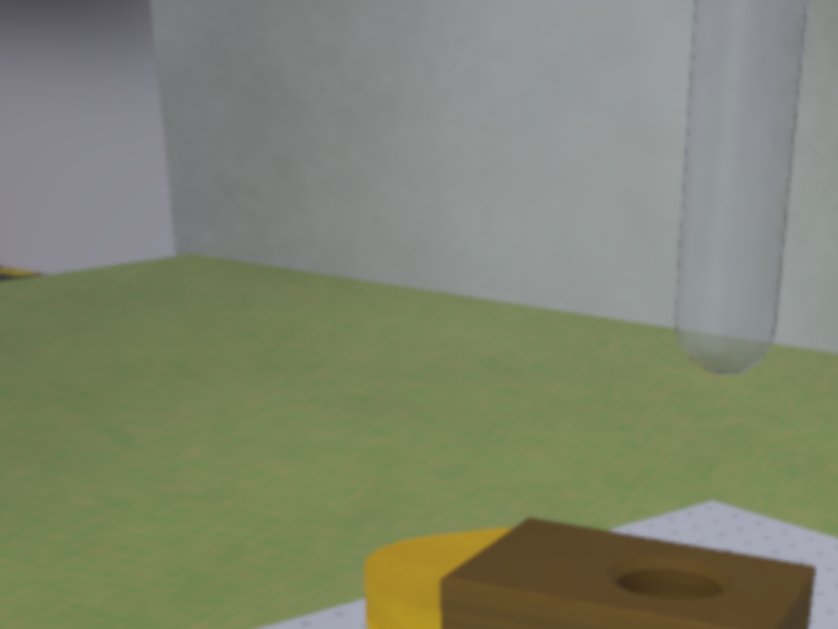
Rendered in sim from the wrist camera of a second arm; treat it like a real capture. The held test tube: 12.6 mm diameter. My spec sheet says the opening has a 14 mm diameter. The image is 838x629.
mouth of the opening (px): [670, 577]
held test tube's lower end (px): [721, 372]
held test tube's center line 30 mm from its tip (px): [743, 101]
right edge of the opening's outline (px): [723, 581]
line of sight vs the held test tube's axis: 79 deg
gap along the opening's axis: 26 mm
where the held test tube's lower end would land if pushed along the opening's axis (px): [704, 573]
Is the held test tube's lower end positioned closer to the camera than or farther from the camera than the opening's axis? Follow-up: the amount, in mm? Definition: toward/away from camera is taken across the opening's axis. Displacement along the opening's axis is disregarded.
farther, 3 mm
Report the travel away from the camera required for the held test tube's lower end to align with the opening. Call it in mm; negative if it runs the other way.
-3
